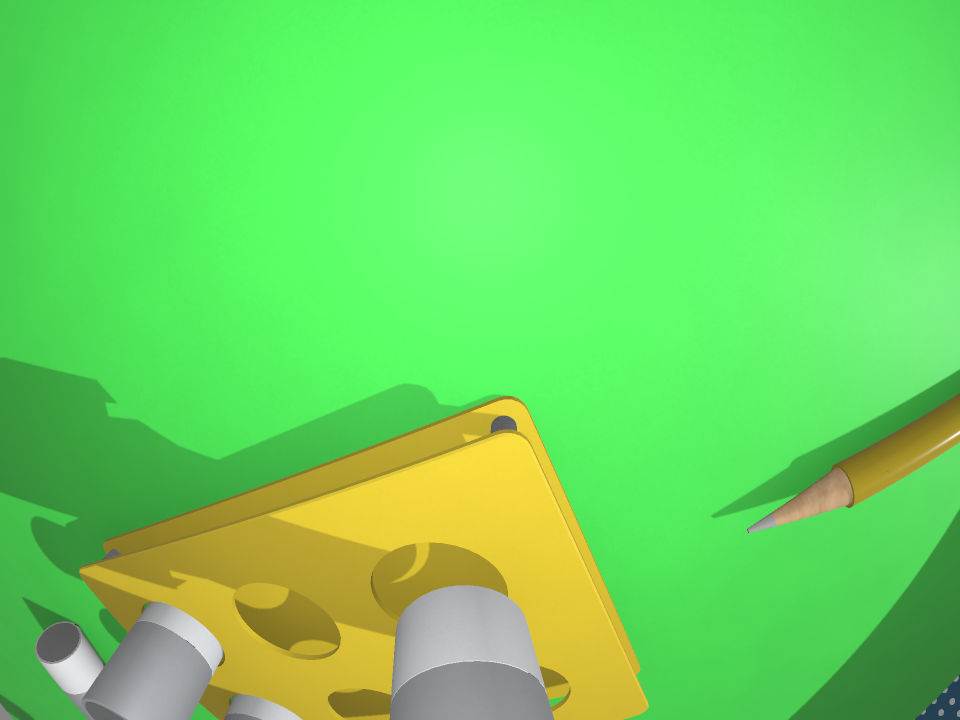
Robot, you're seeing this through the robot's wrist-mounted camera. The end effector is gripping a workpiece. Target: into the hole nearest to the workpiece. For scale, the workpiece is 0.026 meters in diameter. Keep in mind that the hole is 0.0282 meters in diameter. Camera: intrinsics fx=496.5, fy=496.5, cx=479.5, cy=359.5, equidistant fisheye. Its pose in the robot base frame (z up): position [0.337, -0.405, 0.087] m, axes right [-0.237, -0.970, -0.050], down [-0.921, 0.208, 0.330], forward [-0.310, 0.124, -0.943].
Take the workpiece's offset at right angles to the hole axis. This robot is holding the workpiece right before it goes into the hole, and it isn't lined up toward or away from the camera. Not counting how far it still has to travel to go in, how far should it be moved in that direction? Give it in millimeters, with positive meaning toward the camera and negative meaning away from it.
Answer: +4 mm

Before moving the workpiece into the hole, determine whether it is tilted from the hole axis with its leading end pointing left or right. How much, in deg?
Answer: 7° left

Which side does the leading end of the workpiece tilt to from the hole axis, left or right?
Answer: left

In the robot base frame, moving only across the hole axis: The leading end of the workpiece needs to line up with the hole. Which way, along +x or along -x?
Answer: +x

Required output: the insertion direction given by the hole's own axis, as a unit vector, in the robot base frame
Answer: [0.00, 0.00, -1.00]

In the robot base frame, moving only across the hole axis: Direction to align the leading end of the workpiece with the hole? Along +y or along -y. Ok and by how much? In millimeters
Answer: 4 mm +y

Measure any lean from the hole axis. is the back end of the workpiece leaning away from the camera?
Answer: no

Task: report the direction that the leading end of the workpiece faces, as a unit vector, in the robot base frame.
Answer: [-0.12, 0.17, -0.98]
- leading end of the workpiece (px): (462,634)
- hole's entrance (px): (438,593)
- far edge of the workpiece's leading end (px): (456,677)
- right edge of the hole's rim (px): (507,601)
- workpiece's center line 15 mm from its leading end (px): (467,688)
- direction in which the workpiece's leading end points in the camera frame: [-0.09, -0.18, 0.98]
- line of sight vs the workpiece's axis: 42°
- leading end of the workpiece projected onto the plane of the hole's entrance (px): (464,609)
